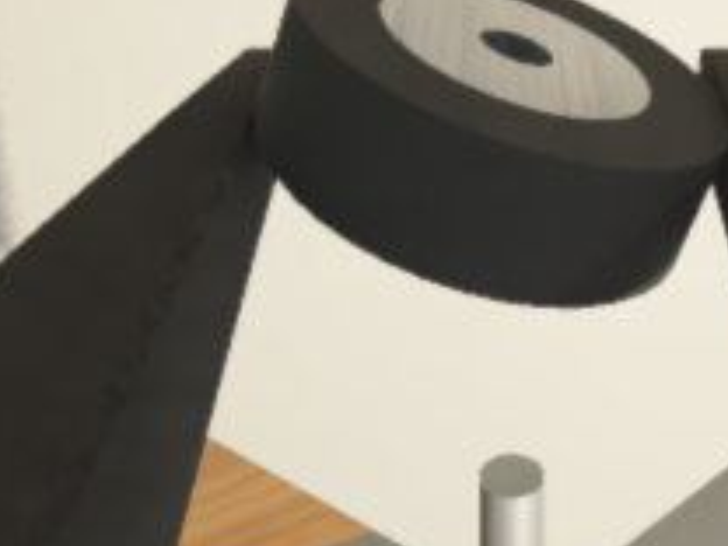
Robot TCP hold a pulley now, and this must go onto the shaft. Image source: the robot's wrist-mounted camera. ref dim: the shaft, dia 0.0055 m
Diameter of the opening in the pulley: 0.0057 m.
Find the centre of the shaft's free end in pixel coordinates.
[511, 475]
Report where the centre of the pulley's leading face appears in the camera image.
[466, 181]
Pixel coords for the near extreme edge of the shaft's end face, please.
[512, 498]
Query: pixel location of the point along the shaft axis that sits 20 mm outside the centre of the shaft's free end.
[512, 269]
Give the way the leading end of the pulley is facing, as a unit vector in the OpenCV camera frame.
[-0.32, 0.86, 0.39]
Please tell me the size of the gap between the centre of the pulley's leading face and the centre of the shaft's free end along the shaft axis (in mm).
25.8 mm
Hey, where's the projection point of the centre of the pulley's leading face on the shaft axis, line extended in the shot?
[513, 202]
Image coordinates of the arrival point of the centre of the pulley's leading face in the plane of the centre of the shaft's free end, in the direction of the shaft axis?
[469, 448]
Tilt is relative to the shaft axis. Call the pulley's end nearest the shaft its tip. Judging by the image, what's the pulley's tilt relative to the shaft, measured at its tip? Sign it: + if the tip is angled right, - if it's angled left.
-19°
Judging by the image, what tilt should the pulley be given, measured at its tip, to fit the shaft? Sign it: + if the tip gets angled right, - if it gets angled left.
19°
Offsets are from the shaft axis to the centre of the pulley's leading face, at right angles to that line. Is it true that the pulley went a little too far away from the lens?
Yes
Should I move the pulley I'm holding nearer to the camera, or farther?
I should move it nearer.
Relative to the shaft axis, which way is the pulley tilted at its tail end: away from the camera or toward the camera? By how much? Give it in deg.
Away, 1 deg
